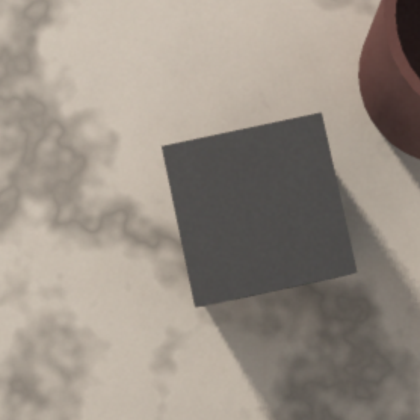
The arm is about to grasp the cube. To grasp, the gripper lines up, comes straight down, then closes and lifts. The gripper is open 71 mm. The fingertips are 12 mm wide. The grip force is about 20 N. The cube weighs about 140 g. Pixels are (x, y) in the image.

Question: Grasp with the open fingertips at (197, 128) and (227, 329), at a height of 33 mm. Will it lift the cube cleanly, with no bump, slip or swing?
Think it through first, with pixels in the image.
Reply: Way in: clear.
The fingers overlap it by 22 mm from their tips.
Width at the pads: 54 mm
Once gripped, the pads press on it head-on.
Weight: about 140 g
Center of mass: (259, 216), 17 mm horizontally from the middle of where it's gripped
The pads can hold that.
Answer: Yes.
